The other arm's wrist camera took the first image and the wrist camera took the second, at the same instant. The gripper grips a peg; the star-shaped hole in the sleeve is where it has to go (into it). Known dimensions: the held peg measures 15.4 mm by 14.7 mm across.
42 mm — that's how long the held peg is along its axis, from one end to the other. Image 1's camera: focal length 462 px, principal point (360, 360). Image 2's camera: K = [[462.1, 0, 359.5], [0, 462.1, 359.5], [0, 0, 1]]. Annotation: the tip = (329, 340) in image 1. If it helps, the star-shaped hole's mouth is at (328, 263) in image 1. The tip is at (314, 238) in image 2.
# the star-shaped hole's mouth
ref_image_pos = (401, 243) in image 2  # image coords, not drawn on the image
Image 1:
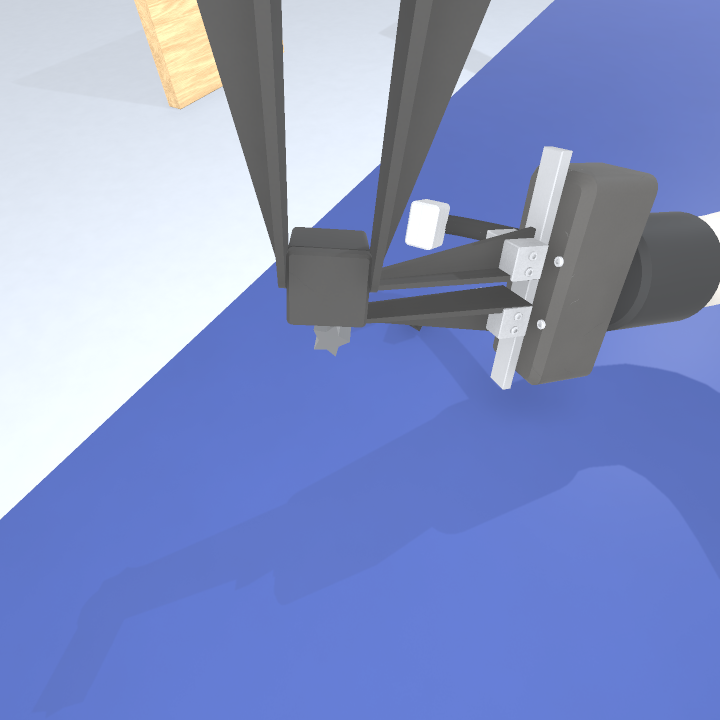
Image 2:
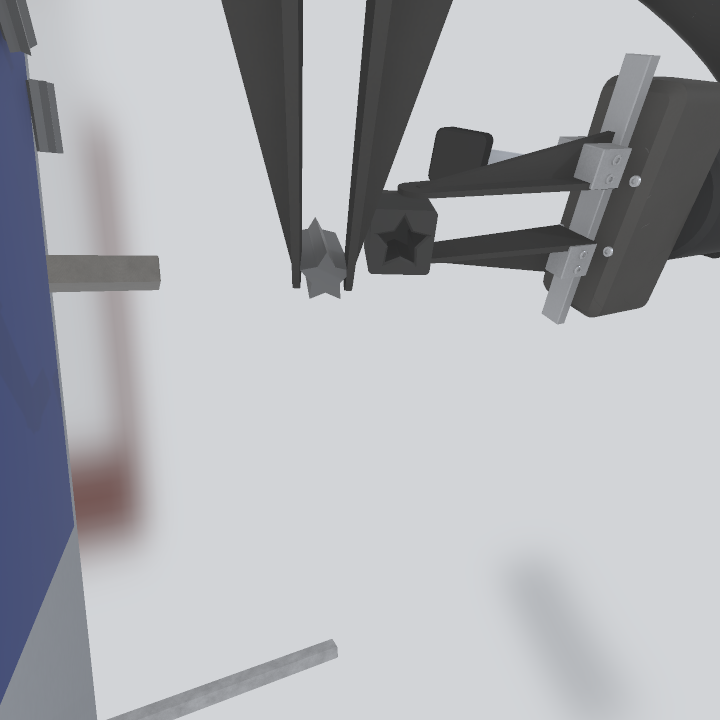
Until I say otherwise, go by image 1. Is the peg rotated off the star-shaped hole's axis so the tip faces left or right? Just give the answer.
Left
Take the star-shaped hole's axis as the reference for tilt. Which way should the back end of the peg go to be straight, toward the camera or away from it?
Away from the camera, by 5°.
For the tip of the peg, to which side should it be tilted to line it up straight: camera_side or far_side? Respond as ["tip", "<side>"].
["tip", "camera_side"]
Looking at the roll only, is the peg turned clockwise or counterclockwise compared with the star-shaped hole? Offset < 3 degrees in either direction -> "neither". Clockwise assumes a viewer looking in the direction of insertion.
neither
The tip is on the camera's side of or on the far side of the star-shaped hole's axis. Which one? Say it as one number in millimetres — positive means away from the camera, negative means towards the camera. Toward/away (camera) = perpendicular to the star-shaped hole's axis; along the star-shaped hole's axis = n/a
33.7
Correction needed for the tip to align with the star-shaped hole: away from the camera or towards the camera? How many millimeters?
Towards, 33.7 mm
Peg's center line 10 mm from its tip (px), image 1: (331, 327)
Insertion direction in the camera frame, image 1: [0.06, 0.53, -0.85]
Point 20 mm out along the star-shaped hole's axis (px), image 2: (409, 265)
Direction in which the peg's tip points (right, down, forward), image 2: [-0.16, -0.51, 0.85]
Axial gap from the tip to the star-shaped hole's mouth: 2.4 mm
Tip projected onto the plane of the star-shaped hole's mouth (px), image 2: (314, 236)
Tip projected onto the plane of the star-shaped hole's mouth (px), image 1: (329, 343)
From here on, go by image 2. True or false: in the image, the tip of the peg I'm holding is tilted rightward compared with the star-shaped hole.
False
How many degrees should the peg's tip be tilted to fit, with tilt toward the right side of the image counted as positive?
6°
